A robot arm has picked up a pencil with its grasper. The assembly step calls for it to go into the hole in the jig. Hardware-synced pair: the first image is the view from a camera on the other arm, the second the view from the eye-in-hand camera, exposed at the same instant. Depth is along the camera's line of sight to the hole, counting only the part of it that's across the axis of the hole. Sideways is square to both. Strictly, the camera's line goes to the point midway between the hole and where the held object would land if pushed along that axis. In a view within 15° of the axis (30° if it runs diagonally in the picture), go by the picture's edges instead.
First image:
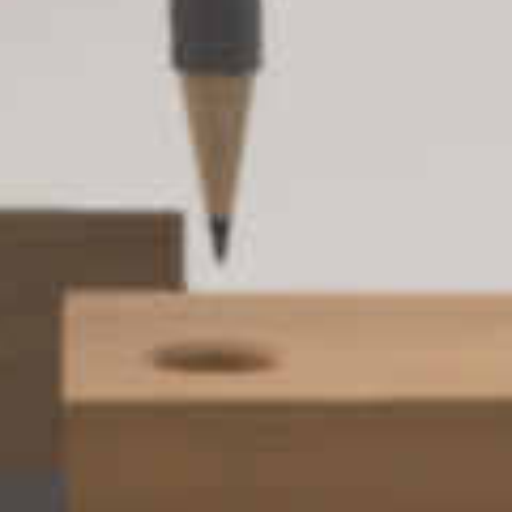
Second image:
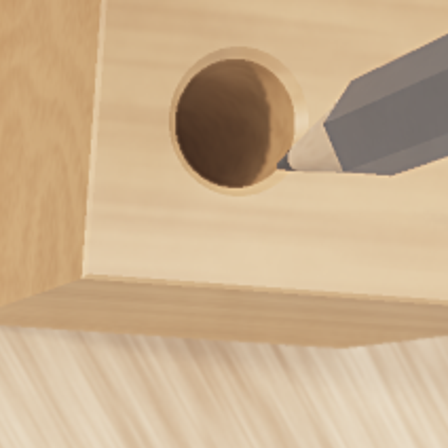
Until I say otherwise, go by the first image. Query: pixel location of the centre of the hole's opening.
(216,357)
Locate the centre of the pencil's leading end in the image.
(220,262)
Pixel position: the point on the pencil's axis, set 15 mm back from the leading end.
(217,104)
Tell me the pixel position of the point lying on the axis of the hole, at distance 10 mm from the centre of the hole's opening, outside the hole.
(214,257)
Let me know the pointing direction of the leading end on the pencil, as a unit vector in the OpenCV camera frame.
[-0.03, 0.92, 0.40]
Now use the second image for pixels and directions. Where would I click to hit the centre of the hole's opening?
(239,121)
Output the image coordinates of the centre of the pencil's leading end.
(280,165)
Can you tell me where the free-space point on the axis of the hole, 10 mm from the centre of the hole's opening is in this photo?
(280,100)
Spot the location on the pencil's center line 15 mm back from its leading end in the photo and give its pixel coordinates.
(354,135)
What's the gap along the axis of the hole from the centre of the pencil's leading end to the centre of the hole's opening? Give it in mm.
11 mm
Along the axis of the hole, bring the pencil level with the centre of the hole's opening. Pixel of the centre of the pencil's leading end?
(237,183)
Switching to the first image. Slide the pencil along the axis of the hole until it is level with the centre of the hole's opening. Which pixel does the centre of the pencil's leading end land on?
(222,371)
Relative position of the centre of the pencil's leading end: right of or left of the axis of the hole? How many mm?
1 mm right
